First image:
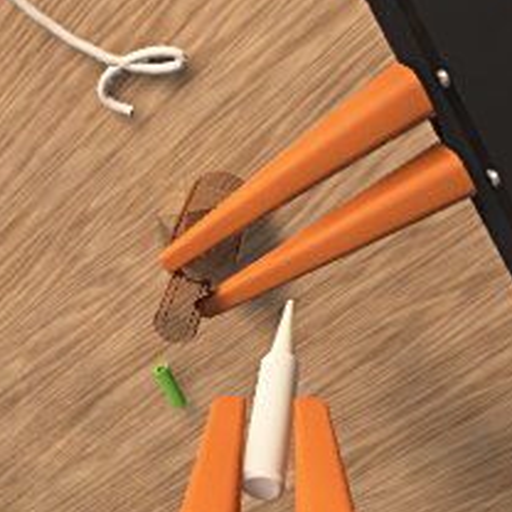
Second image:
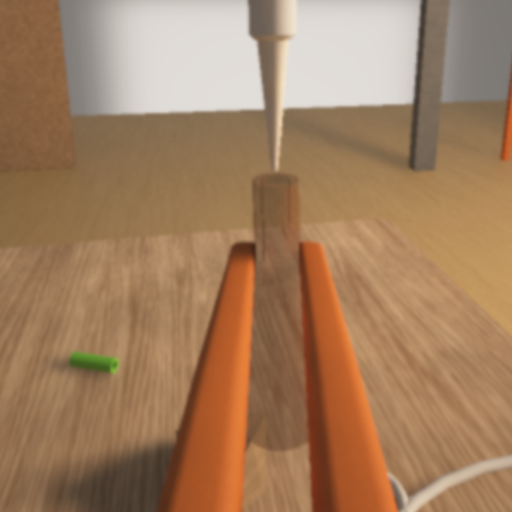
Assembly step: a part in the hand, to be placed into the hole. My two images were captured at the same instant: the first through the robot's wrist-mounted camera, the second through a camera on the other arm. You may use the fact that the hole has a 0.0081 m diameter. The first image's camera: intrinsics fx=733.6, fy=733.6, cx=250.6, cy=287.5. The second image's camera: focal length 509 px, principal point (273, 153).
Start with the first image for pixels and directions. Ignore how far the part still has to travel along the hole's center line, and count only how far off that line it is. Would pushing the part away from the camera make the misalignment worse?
No
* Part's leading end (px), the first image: (290, 301)
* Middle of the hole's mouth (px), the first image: (175, 325)
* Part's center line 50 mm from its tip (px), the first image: (269, 441)
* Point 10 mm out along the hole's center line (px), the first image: (167, 346)
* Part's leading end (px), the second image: (274, 170)
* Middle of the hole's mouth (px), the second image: (275, 179)
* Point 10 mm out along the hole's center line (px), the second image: (275, 145)
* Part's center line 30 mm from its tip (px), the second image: (272, 13)
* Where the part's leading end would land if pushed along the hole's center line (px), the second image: (275, 243)
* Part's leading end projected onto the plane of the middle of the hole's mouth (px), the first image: (295, 269)
